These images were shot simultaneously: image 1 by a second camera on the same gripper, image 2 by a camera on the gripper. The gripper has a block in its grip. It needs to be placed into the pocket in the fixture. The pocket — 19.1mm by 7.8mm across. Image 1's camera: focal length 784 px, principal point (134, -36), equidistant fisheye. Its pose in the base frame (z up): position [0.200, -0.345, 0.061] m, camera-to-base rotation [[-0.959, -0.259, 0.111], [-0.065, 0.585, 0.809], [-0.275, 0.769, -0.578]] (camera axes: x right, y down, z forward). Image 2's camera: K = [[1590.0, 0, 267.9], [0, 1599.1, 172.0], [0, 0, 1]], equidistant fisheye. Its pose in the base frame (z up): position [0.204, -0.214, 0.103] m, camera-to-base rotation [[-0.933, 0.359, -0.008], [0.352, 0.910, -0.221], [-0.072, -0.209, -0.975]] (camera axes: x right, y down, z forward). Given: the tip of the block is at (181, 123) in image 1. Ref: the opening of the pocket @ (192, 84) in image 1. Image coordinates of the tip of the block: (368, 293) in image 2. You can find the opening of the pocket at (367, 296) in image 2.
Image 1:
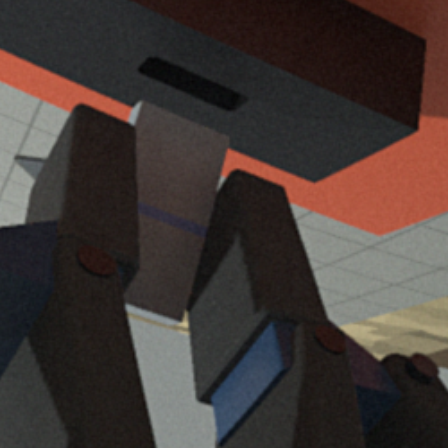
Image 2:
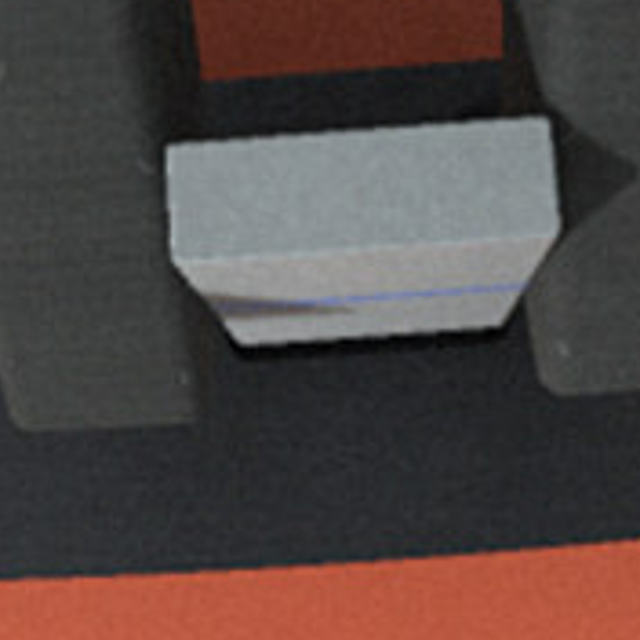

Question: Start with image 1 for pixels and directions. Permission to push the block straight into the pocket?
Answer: Yes. It's lined up and straight, so push it straight in.
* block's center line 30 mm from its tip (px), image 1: (131, 293)
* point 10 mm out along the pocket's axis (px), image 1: (178, 136)
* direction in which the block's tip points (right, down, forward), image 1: [0.27, -0.77, 0.58]
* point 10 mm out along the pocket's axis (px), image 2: (365, 274)
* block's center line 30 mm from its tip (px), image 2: (363, 200)
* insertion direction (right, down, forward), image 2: [0.07, 0.21, 0.98]
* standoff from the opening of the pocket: 7.3 mm
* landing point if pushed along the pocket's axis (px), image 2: (369, 308)
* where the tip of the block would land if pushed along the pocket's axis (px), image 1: (191, 86)
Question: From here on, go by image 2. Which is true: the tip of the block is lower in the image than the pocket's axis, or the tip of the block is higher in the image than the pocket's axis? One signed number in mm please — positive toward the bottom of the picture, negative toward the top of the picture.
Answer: 0.8
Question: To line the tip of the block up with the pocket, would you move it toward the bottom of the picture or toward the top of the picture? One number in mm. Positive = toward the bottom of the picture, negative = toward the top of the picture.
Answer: -0.8
